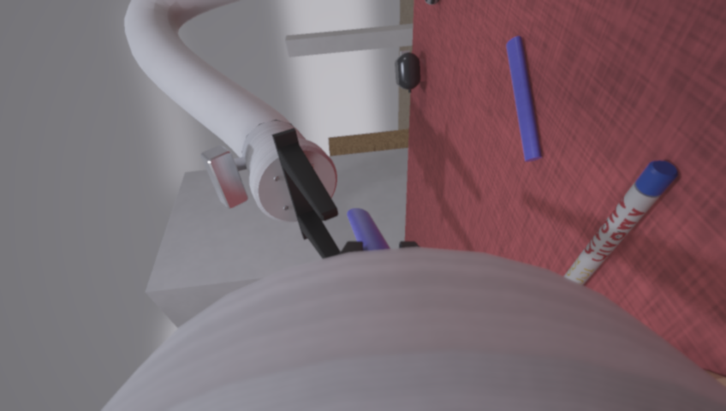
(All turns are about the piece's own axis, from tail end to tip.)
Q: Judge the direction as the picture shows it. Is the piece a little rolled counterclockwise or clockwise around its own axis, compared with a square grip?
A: Clockwise
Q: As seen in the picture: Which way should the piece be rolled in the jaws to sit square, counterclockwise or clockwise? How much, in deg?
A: Counterclockwise, 17°
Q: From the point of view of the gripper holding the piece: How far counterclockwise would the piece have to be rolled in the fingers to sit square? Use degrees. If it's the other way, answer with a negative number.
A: 17
